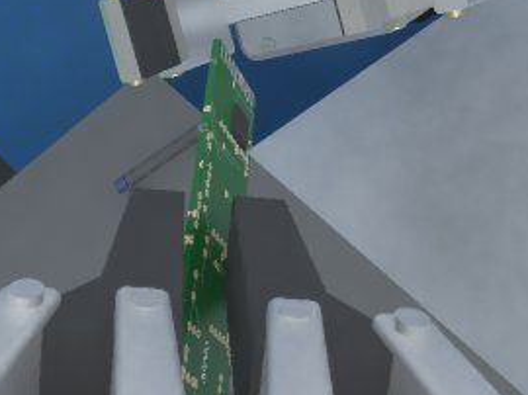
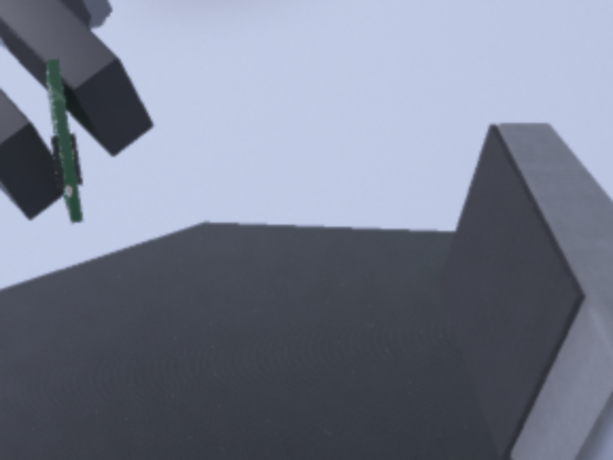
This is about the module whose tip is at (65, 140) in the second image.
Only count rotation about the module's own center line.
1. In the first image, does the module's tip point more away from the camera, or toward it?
away
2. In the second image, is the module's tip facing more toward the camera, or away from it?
toward
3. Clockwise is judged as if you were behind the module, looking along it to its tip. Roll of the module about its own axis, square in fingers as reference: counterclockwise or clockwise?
counterclockwise
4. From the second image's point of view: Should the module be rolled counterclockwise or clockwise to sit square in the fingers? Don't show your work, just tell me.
counterclockwise
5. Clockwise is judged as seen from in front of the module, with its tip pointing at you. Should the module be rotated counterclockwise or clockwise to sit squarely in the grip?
counterclockwise
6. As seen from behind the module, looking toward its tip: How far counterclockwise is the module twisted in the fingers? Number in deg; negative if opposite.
28
